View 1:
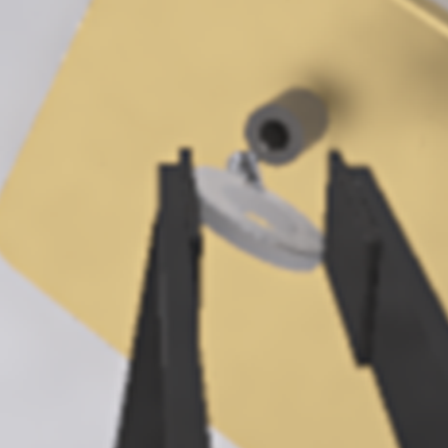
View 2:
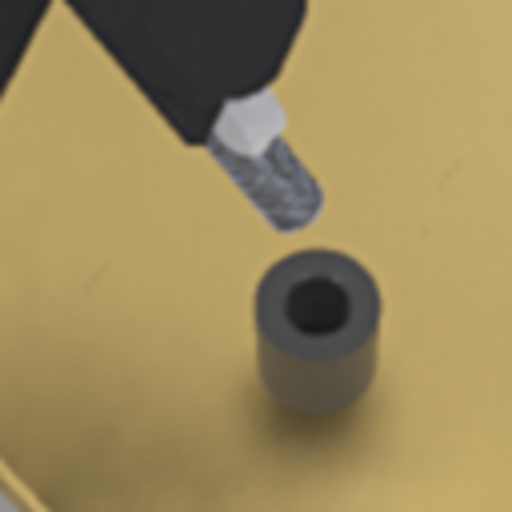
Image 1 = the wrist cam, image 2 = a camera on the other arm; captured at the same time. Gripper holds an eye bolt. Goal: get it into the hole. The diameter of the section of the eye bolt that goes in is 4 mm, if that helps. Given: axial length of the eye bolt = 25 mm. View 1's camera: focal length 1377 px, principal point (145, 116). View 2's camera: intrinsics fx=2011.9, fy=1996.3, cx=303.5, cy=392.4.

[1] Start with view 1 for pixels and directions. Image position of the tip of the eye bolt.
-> (241, 164)

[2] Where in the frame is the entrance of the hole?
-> (273, 135)

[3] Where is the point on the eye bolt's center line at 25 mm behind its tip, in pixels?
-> (261, 248)

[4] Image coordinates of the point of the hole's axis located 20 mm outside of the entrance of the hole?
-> (204, 183)

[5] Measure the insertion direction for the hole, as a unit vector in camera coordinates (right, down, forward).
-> [0.48, -0.27, 0.84]

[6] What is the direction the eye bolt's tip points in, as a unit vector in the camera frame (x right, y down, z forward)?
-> [-0.01, -0.31, 0.95]

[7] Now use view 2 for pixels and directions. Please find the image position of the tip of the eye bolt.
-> (297, 208)

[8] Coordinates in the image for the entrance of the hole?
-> (317, 304)

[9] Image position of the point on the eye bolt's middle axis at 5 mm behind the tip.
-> (257, 159)

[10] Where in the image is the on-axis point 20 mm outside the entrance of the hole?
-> (319, 147)

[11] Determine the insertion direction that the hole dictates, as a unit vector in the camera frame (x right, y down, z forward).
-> [0.00, 0.41, 0.91]

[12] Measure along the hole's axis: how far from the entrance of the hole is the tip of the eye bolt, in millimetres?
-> 12.4 mm

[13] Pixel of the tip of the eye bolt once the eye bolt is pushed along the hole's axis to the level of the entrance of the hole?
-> (298, 300)

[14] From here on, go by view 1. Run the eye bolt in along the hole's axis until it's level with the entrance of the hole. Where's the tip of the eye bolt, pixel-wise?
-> (282, 136)

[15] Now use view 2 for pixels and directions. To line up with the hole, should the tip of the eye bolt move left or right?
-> Right

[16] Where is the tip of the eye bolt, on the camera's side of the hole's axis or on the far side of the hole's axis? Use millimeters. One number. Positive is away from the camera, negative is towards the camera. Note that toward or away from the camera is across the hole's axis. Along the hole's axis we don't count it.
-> 0.3

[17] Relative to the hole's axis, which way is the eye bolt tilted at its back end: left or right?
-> Left

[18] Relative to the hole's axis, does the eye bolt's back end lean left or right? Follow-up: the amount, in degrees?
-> Left, 27.5°

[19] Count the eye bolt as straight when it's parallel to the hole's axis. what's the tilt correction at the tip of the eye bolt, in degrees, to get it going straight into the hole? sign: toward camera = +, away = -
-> -11.1°
